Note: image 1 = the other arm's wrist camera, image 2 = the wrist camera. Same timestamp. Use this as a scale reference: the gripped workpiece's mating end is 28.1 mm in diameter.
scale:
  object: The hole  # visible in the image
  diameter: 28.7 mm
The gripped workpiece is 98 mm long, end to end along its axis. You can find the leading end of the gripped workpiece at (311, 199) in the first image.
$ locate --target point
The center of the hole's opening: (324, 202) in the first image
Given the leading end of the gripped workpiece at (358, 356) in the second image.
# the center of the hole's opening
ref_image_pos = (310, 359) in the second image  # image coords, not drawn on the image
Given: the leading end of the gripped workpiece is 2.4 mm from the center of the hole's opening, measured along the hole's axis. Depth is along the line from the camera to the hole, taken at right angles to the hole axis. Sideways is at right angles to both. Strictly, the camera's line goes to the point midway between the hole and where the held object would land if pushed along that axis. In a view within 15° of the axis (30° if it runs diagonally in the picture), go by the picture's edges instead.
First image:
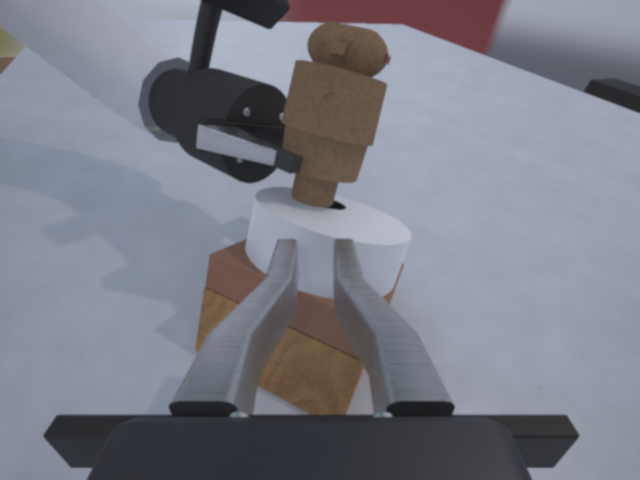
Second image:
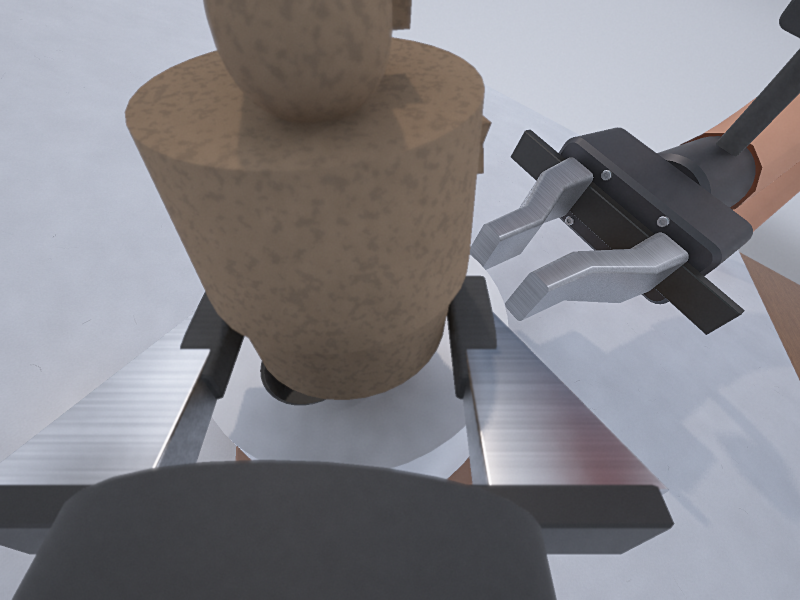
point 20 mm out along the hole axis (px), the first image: (332, 173)
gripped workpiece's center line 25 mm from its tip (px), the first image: (320, 162)
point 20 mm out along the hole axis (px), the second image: (292, 319)
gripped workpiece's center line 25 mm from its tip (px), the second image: (348, 301)
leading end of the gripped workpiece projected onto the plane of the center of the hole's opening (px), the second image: (359, 360)
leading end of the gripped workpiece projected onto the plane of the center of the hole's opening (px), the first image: (311, 203)
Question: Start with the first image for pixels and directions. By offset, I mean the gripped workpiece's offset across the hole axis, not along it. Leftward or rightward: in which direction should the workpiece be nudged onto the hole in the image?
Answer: Rightward
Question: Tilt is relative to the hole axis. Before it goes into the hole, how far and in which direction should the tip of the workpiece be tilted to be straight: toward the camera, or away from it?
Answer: 3° toward the camera
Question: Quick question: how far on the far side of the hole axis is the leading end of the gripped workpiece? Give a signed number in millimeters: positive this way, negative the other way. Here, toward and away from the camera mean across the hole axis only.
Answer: -13
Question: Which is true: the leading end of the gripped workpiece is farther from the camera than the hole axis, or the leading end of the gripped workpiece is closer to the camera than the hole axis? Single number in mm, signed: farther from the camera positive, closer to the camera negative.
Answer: -13
